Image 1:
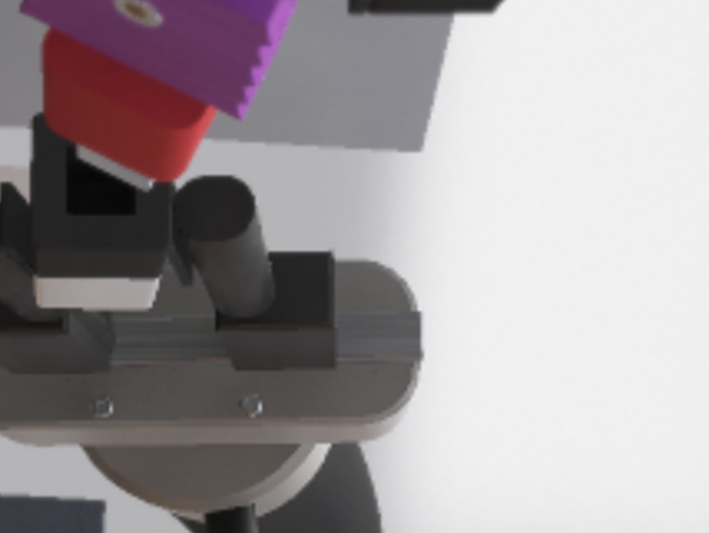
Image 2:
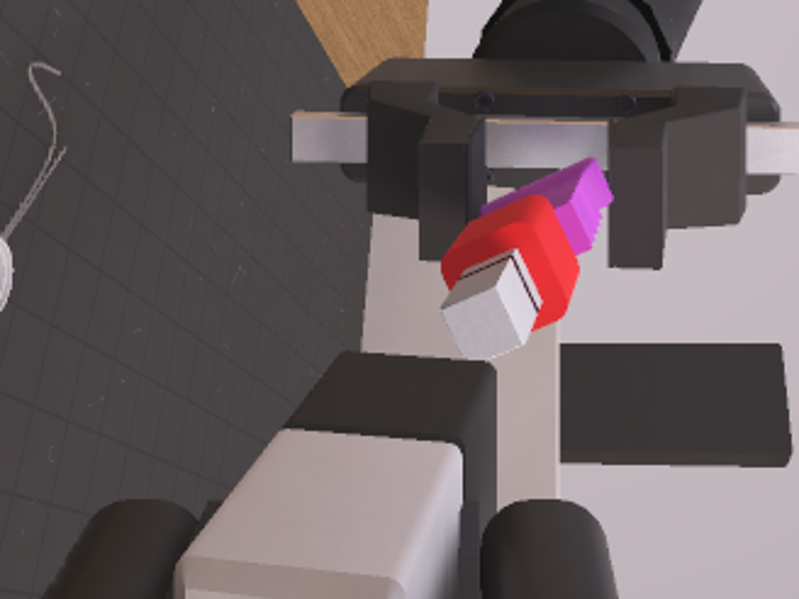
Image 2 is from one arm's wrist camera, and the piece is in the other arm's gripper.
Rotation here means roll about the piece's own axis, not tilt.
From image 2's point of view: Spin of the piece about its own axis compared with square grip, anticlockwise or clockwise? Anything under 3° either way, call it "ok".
Anticlockwise
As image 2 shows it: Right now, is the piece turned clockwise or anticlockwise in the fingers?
Anticlockwise
